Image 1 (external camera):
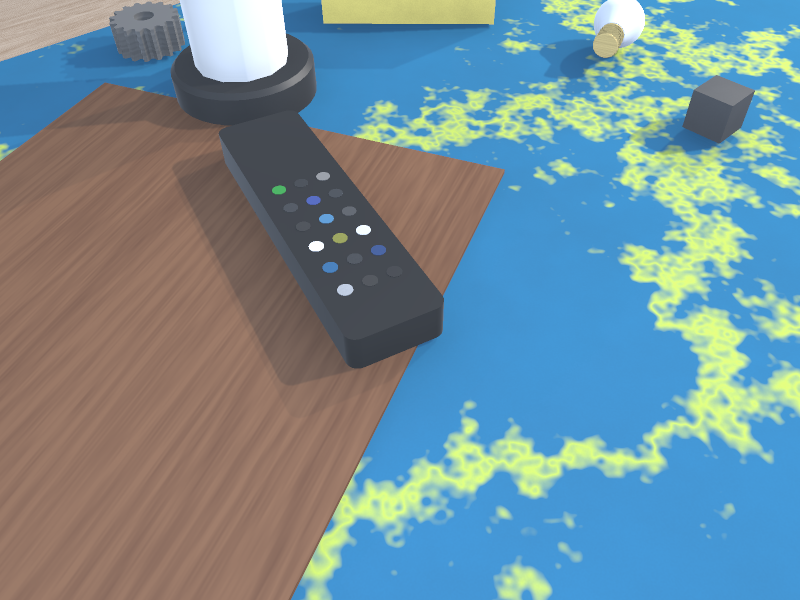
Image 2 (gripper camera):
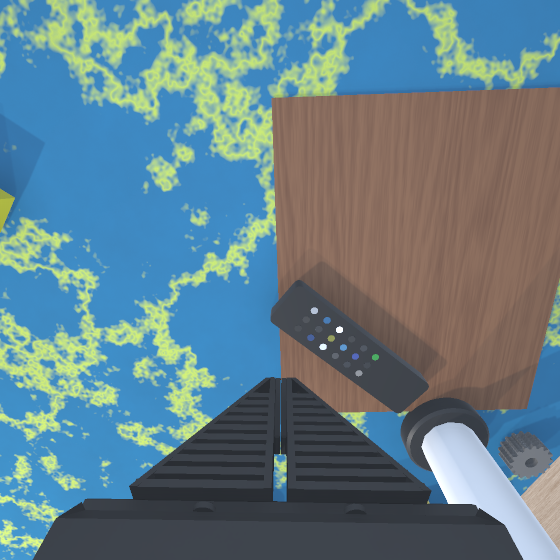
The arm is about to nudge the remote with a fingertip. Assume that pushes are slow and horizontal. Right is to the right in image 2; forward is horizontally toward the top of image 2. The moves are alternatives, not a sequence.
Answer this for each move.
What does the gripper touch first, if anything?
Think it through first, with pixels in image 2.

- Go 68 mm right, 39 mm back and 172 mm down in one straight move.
Path of the gripper's tip: (280, 385) to (356, 305)
Height above the table: 199 mm to 27 mm
Nothing is in the way.
Answer: Nothing

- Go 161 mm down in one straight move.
Path of the gripper's tip: (280, 385) to (282, 267)
Height above the table: 199 mm to 38 mm
Nothing is in the way.
Answer: Nothing
